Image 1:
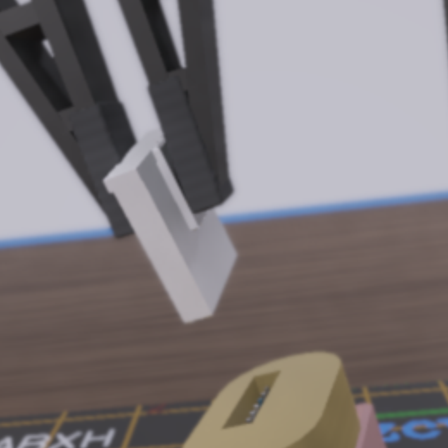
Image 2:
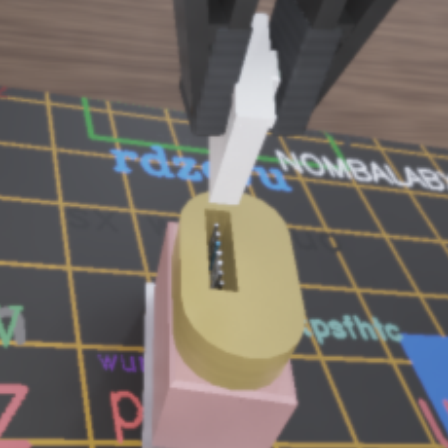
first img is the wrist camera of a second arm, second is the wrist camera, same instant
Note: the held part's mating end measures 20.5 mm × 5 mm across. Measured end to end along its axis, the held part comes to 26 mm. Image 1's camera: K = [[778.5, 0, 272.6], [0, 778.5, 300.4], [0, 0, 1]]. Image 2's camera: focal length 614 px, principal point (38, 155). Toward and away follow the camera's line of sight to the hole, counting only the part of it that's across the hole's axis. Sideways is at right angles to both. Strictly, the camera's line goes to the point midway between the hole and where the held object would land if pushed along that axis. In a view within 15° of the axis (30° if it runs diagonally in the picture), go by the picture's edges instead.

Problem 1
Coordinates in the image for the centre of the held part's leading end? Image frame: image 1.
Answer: (213, 288)
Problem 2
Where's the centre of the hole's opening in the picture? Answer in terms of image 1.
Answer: (253, 397)
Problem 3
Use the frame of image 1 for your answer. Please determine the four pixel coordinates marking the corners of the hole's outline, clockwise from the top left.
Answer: (253, 376), (281, 369), (252, 423), (220, 429)
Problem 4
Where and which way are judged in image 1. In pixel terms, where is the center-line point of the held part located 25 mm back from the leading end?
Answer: (145, 156)
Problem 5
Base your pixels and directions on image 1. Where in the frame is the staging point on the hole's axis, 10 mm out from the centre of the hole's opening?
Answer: (233, 343)
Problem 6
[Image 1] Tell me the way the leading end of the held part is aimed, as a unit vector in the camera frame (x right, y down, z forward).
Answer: [0.39, 0.82, 0.42]
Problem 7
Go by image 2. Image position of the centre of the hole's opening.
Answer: (220, 247)
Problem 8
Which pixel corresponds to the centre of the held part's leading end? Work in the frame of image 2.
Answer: (222, 158)
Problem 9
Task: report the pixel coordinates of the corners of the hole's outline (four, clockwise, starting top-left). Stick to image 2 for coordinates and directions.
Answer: (204, 208), (230, 211), (238, 292), (209, 288)
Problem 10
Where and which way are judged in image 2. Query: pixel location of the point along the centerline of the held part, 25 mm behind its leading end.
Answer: (250, 68)
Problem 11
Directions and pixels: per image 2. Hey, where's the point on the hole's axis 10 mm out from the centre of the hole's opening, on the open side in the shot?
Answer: (231, 214)
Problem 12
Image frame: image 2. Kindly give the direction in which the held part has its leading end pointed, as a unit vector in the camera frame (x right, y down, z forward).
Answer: [0.07, 0.57, 0.82]
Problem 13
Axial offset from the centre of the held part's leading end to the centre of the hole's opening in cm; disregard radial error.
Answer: 1.84 cm
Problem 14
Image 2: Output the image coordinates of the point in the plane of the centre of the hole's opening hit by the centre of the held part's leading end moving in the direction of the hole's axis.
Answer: (204, 222)
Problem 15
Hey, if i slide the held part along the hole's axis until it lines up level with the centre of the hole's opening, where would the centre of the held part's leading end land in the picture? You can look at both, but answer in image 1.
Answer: (248, 385)
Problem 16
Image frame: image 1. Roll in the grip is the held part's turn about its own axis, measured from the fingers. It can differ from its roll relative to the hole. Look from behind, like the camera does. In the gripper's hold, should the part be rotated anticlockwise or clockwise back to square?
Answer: It should be rotated anticlockwise by 9 degrees.
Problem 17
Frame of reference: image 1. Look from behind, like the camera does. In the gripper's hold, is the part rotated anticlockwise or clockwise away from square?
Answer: It's rotated clockwise by 9 degrees.
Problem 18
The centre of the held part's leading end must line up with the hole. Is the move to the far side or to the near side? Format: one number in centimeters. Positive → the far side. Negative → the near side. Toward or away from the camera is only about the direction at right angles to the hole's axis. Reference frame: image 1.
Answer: -0.71
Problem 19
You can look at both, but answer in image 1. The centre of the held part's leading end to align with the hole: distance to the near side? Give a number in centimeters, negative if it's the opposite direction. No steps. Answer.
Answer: 0.71
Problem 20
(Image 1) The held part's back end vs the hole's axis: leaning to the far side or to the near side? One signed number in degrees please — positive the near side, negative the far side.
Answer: 11
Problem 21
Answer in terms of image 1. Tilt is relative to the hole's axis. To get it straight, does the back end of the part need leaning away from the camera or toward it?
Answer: Away from the camera
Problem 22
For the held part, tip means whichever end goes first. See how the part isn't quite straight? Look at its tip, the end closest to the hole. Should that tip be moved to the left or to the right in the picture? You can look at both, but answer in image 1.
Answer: Left
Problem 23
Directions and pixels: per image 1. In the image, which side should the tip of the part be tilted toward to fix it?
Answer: Left
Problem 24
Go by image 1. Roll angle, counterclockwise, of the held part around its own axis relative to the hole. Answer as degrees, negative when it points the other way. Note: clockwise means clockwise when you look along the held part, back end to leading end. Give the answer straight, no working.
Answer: -1
